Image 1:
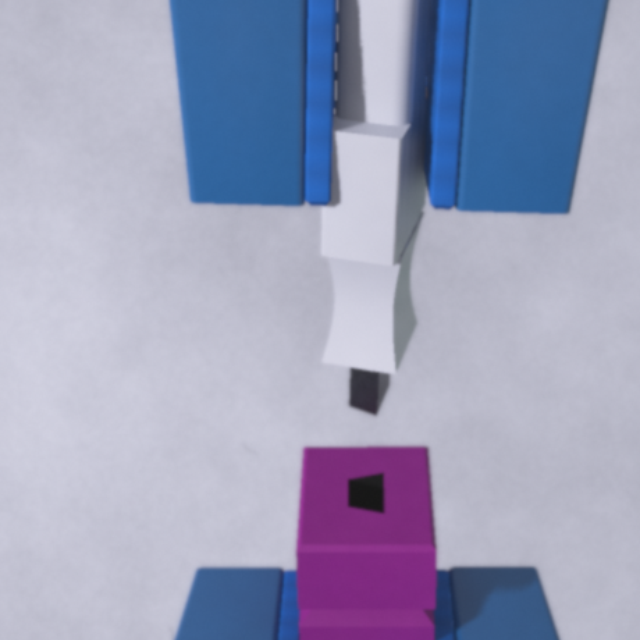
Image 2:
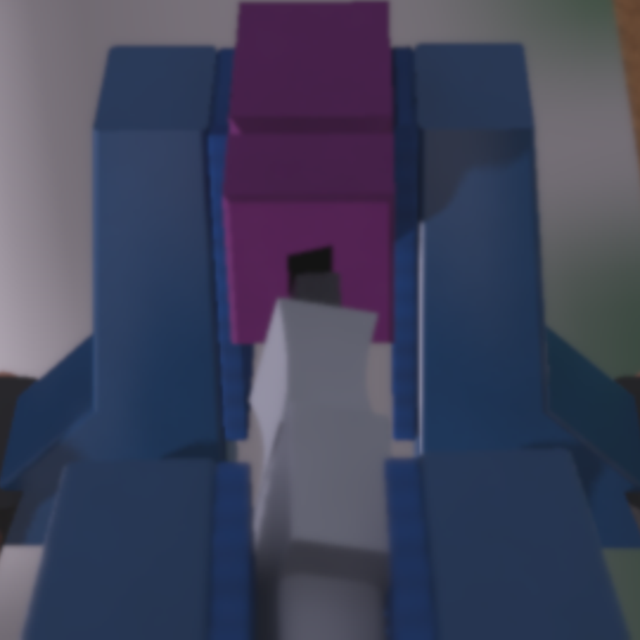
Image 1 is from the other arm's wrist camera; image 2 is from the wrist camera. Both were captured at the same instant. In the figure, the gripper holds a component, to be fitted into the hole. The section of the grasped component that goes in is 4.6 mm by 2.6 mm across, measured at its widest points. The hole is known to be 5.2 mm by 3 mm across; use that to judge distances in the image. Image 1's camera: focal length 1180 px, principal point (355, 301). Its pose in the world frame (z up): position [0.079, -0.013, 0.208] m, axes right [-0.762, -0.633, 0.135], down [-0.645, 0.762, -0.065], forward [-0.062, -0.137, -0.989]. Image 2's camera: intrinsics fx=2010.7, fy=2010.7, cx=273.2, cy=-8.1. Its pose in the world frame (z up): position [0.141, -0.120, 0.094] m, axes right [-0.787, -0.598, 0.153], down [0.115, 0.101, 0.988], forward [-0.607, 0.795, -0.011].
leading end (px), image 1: (368, 399)
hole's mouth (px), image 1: (366, 492)
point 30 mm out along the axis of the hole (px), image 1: (364, 157)
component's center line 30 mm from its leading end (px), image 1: (383, 42)
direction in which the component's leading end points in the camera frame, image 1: [-0.03, 0.88, 0.48]
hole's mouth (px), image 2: (310, 274)
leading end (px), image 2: (310, 296)
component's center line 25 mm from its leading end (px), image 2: (320, 619)
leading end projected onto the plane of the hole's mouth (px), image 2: (312, 227)
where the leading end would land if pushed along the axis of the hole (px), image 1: (368, 461)
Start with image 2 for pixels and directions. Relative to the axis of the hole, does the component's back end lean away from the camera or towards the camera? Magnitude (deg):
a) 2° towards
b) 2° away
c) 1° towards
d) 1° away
a
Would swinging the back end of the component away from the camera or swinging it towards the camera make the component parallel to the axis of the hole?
away
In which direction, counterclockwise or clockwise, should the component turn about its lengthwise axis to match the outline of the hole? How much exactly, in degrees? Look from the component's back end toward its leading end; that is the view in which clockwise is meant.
counterclockwise, 14°
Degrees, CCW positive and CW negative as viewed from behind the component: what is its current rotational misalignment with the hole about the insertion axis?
-14°
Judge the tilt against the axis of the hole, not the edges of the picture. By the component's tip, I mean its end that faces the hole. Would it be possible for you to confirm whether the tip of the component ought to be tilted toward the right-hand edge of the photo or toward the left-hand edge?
It ought to be tilted toward the right-hand edge.
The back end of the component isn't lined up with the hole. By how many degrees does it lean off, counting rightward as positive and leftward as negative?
+2°
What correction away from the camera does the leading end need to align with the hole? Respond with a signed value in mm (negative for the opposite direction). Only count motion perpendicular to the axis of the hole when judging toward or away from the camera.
4.1
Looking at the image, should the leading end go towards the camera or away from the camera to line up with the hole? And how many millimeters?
away, 4.1 mm
